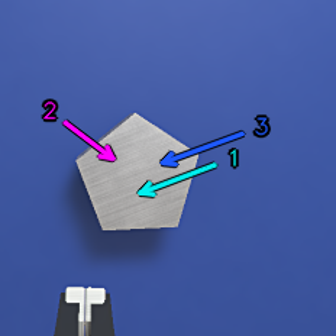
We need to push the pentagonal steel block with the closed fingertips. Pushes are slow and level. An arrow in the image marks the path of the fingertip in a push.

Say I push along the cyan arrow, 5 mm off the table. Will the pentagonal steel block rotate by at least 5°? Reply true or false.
true
